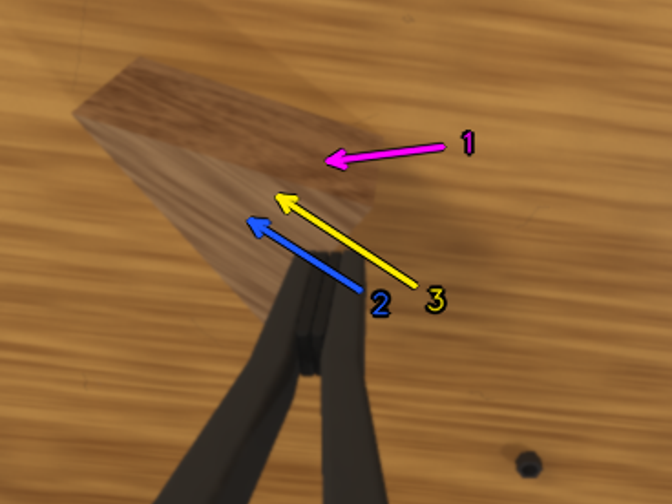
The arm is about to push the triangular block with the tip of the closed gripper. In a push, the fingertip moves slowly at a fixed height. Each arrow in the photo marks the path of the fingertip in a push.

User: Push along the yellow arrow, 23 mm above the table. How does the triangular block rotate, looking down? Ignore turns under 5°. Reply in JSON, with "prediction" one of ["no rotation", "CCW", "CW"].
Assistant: {"prediction": "no rotation"}
